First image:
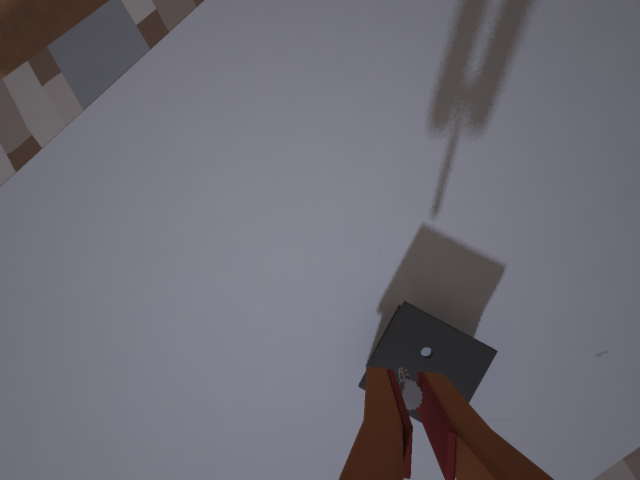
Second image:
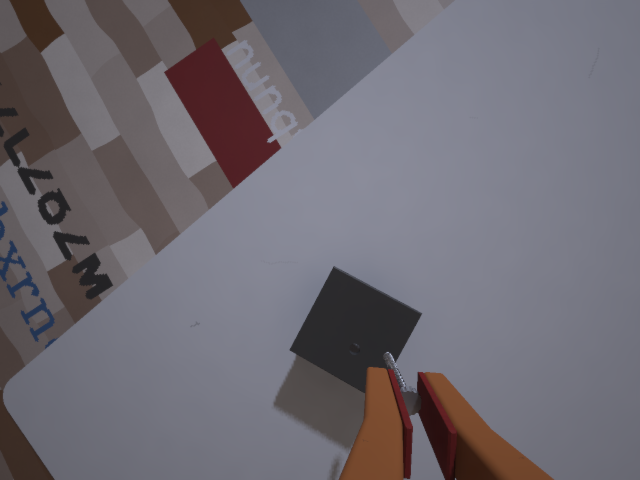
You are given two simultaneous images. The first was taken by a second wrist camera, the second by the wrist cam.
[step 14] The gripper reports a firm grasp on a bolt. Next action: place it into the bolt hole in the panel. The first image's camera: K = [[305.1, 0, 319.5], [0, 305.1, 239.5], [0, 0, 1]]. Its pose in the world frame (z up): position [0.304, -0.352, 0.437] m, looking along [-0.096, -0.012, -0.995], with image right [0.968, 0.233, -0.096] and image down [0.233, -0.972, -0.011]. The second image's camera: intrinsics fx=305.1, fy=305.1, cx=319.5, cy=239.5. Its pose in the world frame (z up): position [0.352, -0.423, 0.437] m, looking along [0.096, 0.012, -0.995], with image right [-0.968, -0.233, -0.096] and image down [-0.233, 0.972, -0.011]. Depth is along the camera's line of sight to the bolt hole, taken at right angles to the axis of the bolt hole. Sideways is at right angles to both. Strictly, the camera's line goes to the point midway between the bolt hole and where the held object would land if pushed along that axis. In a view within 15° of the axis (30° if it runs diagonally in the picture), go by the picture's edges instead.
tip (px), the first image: (402, 371)
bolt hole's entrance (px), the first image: (426, 352)
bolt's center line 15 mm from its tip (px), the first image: (406, 384)
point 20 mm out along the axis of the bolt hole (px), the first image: (443, 376)
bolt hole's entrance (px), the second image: (354, 349)
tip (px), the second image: (387, 356)
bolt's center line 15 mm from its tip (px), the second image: (399, 382)
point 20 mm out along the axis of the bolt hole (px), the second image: (355, 371)
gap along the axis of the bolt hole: 12 mm
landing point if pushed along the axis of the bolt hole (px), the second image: (383, 344)
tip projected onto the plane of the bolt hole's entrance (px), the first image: (397, 357)
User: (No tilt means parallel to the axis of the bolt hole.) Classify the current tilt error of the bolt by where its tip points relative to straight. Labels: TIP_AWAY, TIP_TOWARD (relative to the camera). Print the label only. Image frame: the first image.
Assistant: TIP_AWAY
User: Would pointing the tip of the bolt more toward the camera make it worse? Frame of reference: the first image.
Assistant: No
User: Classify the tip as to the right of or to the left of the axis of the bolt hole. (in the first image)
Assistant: left
